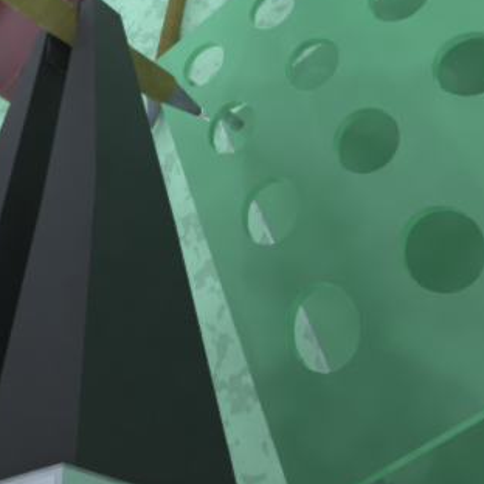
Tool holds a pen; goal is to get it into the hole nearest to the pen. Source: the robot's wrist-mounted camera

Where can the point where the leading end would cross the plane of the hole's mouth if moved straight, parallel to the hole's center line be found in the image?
(212, 122)
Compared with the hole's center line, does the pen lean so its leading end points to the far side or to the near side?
near side
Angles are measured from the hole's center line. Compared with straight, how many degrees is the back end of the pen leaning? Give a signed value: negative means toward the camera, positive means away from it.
+2°
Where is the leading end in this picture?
(209, 119)
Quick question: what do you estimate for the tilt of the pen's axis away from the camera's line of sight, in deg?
50°
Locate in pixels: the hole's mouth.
(231, 126)
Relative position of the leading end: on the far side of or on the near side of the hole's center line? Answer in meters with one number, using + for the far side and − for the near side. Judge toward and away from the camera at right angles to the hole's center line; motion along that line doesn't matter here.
+0.0069
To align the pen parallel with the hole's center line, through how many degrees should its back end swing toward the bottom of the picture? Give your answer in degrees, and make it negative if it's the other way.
-3
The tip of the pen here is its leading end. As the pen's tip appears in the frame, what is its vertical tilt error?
Tip tilted up
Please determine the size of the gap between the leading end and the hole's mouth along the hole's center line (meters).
0.0016 m
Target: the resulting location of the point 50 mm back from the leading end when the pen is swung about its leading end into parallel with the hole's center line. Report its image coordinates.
(85, 24)
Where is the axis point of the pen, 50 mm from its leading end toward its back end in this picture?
(77, 29)
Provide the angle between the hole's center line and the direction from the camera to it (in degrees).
46°
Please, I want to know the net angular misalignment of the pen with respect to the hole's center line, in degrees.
3°
